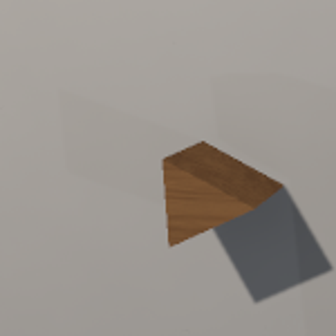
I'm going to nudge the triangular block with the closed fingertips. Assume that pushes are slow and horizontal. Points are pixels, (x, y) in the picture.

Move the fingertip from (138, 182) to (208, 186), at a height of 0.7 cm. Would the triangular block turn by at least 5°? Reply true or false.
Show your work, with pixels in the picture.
In the picture, it goes mostly right.
The center of mass is at (214, 193). Projected to the push's height, it's at (225, 186).
The push's line passes through the center of mass.
Pushing right, through the center of mass, slides it with almost no turn.
Answer: false
